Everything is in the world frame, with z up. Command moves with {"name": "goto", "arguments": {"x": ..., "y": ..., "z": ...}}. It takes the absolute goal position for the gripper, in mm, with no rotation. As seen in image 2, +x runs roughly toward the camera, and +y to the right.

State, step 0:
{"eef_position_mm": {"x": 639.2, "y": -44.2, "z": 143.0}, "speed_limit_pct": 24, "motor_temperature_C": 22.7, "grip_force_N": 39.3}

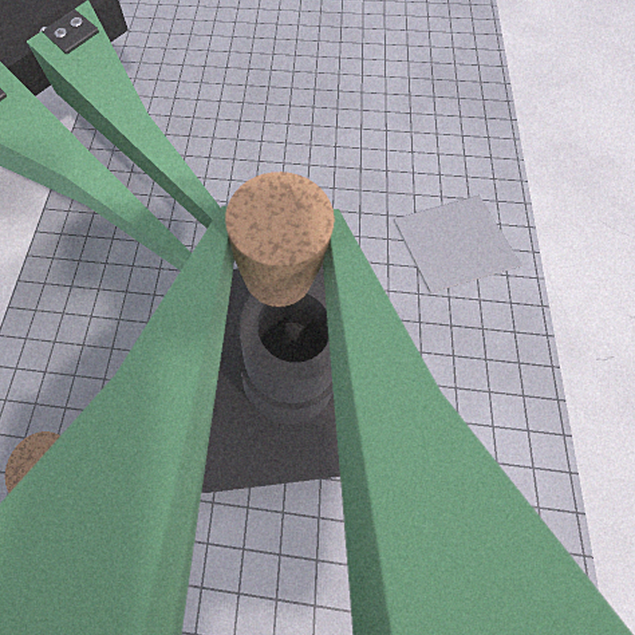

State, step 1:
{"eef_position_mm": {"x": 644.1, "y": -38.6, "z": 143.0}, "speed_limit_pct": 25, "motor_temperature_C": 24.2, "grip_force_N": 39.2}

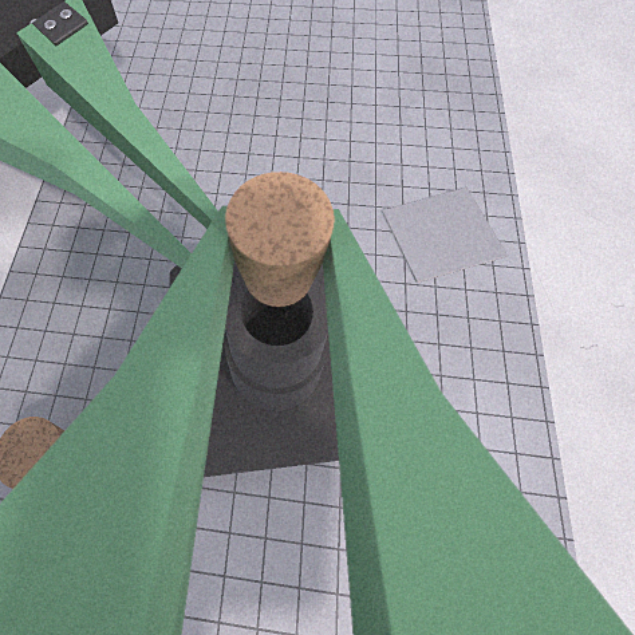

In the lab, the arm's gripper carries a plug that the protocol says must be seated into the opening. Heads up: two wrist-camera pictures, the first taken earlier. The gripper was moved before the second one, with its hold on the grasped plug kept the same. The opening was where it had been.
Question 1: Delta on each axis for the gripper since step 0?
{"x": 4.9, "y": 5.6, "z": 0.0}
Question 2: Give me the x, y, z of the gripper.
{"x": 644.1, "y": -38.6, "z": 143.0}
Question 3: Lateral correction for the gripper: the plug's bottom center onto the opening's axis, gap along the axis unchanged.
{"name": "goto", "arguments": {"x": 644.2, "y": -38.7, "z": 143.0}}
